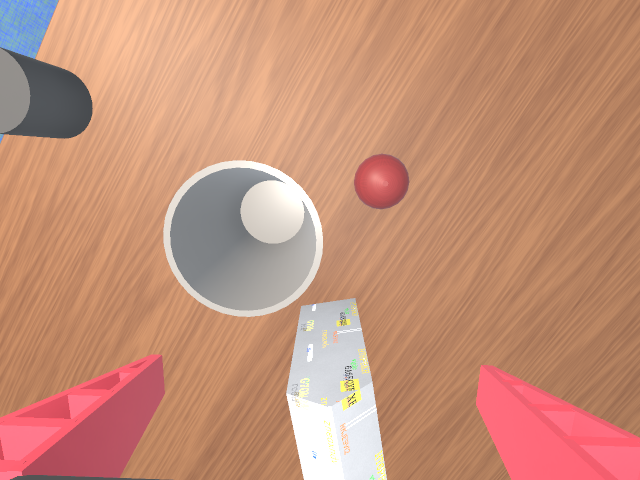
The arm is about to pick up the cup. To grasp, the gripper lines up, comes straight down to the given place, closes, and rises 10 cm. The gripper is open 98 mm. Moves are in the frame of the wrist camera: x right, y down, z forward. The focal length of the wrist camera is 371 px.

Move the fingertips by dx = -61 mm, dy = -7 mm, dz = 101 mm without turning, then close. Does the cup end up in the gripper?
No

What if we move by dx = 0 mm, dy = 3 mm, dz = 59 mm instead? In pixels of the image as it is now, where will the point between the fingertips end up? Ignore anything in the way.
(320, 338)

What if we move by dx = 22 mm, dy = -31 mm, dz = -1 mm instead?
(391, 281)

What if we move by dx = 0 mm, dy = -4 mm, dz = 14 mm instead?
(320, 354)

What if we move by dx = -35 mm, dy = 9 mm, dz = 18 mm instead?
(223, 386)

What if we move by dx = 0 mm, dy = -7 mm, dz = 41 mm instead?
(320, 325)
